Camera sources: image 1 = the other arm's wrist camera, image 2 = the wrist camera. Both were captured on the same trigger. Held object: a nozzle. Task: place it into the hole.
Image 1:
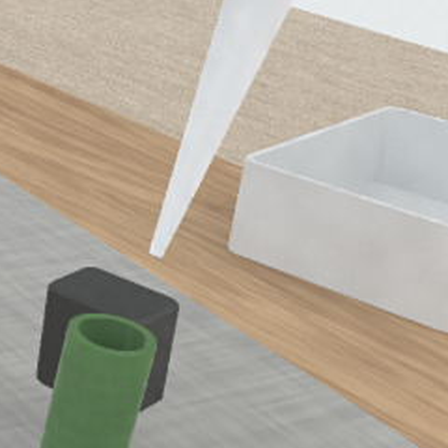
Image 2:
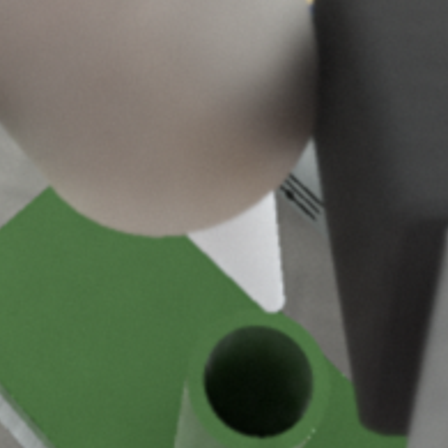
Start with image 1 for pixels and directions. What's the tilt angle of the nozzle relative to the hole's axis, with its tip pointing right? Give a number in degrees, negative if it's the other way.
-7
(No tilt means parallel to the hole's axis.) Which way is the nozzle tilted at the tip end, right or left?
Left
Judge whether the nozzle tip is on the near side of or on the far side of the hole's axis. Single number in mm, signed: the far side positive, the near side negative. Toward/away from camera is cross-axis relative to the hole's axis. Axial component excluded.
-2.4
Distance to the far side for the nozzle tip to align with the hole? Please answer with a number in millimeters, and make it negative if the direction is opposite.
+2.4
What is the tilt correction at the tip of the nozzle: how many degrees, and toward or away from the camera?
10° away from the camera
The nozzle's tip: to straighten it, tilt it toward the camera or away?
Away, by 10°.
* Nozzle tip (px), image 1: (155, 254)
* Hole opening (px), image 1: (112, 334)
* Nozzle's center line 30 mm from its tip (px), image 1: (226, 78)
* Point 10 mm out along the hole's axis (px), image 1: (126, 282)
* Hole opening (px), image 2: (258, 380)
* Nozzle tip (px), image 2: (272, 300)
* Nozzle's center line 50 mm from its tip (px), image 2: (174, 99)
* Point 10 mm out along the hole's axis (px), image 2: (267, 360)
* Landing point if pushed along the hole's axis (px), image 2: (257, 340)
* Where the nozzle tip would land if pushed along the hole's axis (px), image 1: (131, 345)
